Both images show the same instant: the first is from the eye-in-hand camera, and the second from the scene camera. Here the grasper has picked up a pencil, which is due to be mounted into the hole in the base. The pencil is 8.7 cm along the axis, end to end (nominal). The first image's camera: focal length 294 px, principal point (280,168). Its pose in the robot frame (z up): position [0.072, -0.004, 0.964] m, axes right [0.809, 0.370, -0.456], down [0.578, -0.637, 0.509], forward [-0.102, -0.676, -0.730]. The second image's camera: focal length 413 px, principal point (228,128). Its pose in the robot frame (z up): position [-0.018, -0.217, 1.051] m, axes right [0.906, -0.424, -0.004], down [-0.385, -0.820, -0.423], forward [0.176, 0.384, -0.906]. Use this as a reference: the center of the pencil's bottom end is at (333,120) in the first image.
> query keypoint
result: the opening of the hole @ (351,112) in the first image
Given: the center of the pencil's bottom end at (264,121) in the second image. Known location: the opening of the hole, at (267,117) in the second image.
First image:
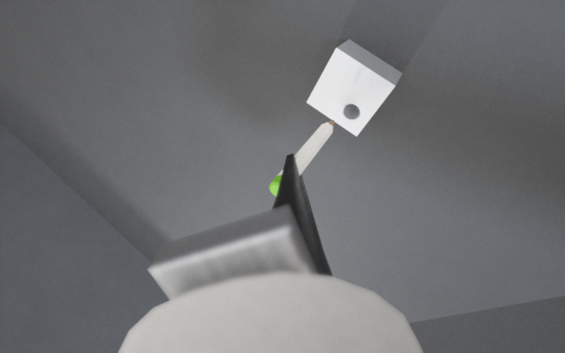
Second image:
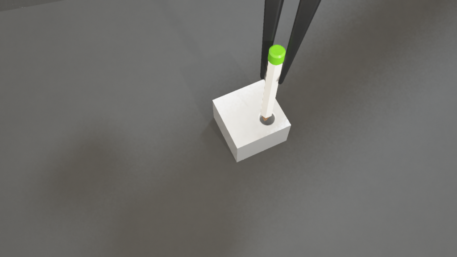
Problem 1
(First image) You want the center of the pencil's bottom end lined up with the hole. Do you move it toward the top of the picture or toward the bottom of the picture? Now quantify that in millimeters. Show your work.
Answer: Leading end at (333,120), hole at (351,112)
Gap along the axis ≈ 11.6 mm
Pushed straight in, it lands at (338,114)
Its miss has a component of 3.9 px toward the bottom of the picture
Scale that way ≈ 1.3 px/mm
Offset = 3.9 / 1.3 = 3.0 mm
So: 3.0 mm up
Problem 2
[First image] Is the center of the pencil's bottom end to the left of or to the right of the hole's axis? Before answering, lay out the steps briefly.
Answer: Leading end at (333,120), hole at (351,112)
Gap along the axis ≈ 11.6 mm
Pushed straight in, it lands at (338,114)
Its miss has a component of 11.8 px to the left
Scale that way ≈ 1.38 px/mm
Offset = 11.8 / 1.38 = 8.6 mm
So: left
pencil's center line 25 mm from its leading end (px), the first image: (321,135)
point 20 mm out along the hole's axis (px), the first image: (342,123)
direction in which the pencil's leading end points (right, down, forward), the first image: [0.45, -0.51, 0.73]
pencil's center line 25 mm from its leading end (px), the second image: (267,104)
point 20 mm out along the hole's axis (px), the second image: (269,105)
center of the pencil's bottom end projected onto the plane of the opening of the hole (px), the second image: (263,127)
